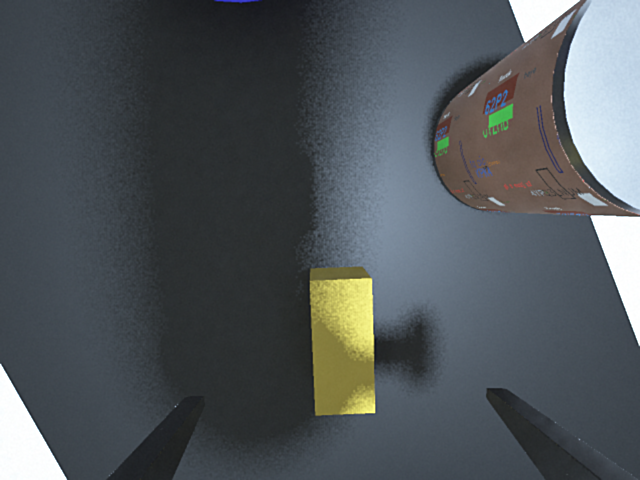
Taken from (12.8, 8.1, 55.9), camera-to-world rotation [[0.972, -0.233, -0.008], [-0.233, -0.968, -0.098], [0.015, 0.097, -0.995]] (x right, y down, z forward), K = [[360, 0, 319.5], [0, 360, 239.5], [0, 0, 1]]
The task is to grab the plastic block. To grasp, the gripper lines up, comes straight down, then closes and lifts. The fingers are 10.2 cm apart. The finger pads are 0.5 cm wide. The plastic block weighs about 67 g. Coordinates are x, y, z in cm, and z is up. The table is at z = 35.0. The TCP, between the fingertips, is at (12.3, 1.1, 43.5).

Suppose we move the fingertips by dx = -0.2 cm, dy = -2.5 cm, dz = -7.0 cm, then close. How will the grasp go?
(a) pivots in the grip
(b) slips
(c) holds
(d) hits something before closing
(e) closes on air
c
